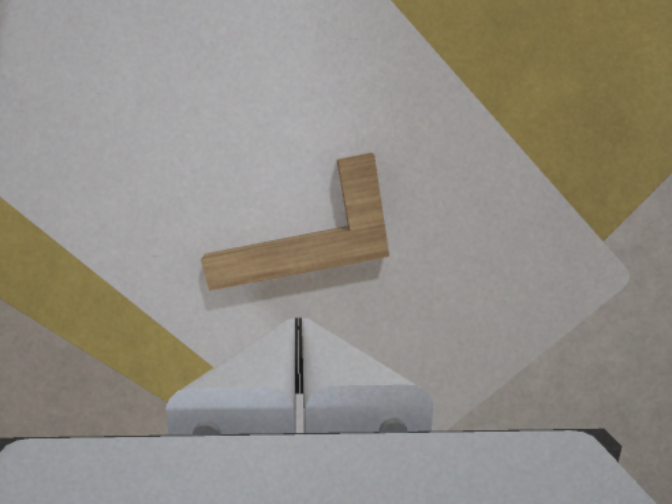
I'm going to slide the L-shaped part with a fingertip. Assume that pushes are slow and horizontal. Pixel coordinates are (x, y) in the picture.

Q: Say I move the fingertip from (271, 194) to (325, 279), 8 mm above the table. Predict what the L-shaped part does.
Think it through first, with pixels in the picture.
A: In the picture, it goes mostly down.
The center of mass is at (312, 238).
The push's line passes left of the center of mass.
Pushing down, left of the center of mass, turns it counterclockwise.
Answer: It slides, and turns counterclockwise by about 30° (seen from above).
